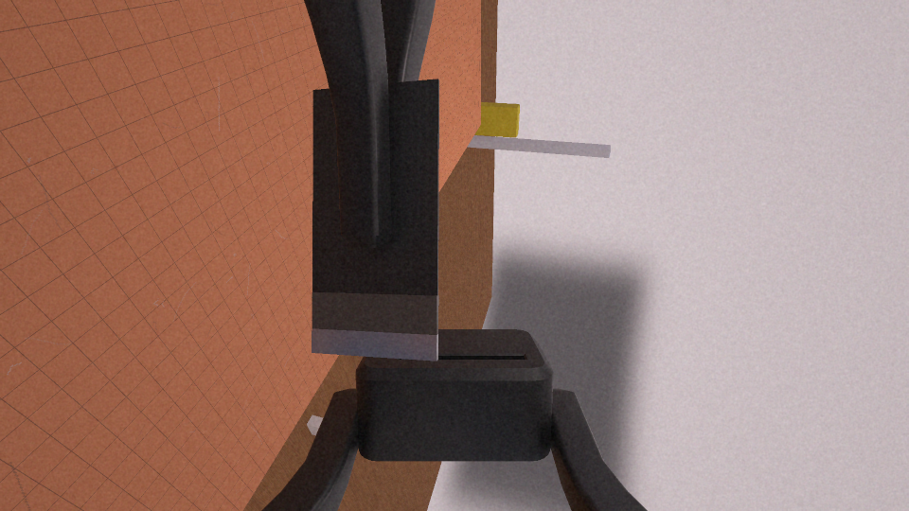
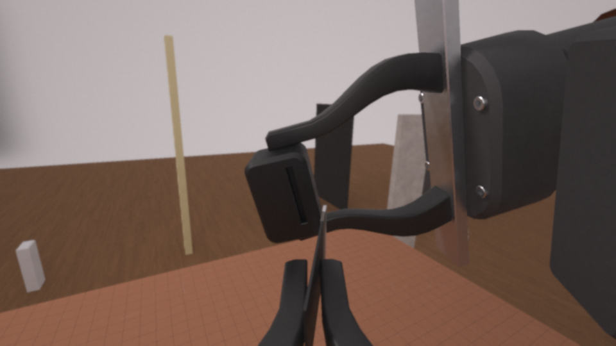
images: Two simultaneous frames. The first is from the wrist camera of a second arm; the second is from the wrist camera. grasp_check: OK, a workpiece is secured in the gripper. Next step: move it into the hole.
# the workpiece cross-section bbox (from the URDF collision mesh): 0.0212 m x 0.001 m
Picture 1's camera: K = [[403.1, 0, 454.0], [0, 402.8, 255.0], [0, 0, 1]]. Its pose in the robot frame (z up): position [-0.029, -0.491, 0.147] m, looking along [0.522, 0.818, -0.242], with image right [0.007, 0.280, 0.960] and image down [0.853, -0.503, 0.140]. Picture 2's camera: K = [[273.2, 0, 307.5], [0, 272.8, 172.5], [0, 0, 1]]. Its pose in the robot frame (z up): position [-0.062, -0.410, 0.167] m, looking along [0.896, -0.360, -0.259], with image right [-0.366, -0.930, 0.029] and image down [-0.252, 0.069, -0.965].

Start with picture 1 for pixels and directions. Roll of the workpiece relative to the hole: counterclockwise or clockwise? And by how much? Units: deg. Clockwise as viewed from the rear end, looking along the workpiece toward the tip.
clockwise, 12°

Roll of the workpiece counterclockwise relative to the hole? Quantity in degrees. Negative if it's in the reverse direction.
-12

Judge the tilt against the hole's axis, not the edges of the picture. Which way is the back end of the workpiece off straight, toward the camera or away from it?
Away from the camera, by 8°.

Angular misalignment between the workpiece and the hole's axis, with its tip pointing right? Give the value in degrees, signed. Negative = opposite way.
-1

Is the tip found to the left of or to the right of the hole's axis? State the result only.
left

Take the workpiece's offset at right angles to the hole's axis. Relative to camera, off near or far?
Near
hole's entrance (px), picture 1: (462, 356)
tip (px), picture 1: (373, 356)
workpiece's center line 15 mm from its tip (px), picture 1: (373, 262)
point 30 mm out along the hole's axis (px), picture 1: (462, 185)
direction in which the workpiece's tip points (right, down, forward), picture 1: [-0.01, 1.00, 0.01]
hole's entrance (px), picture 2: (296, 196)
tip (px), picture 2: (324, 231)
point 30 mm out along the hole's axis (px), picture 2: (291, 248)
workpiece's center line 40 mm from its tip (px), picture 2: (308, 333)
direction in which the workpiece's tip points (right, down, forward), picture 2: [0.15, -0.38, 0.91]
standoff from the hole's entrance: 3.0 mm
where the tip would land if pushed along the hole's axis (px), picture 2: (324, 226)
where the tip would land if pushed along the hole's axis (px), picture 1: (373, 373)
